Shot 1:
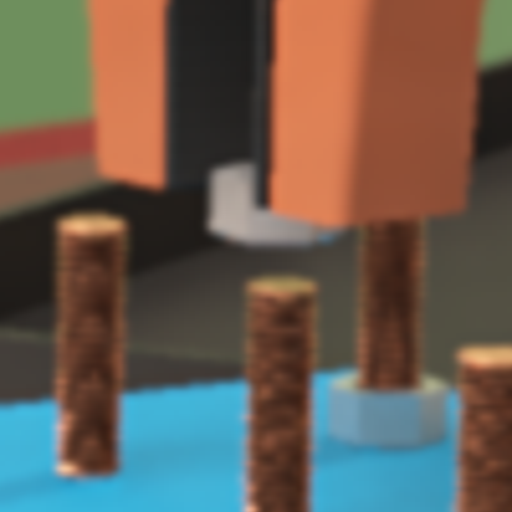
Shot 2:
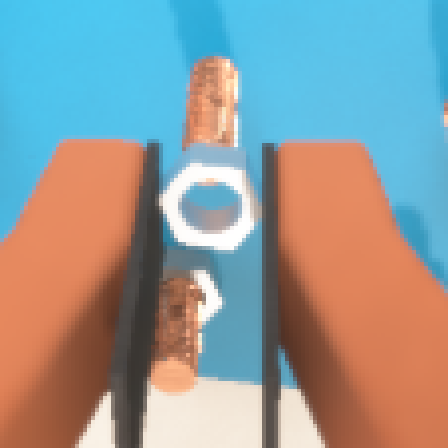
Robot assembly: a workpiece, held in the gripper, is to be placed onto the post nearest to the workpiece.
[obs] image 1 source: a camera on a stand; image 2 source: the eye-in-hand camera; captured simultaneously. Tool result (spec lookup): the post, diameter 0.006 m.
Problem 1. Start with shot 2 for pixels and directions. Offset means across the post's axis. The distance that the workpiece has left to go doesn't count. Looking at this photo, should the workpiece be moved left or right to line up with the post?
It should be moved left.

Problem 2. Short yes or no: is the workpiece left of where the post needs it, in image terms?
No

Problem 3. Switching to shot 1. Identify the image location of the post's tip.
(282, 285)

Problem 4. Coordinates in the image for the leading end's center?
(278, 233)

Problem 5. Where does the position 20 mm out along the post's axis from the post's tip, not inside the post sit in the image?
(286, 46)

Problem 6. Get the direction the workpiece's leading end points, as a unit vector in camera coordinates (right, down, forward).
[-0.02, 0.99, 0.15]

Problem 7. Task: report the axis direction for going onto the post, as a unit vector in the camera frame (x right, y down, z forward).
[-0.03, 0.99, 0.15]

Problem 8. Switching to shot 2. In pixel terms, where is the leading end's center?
(212, 182)

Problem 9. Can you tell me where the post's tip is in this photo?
(207, 163)

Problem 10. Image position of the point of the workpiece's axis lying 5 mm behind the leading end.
(211, 206)

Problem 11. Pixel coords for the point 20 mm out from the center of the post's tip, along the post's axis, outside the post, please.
(200, 263)

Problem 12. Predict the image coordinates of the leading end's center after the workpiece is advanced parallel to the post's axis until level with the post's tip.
(214, 163)

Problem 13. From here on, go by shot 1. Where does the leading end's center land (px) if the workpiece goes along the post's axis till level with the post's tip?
(277, 283)
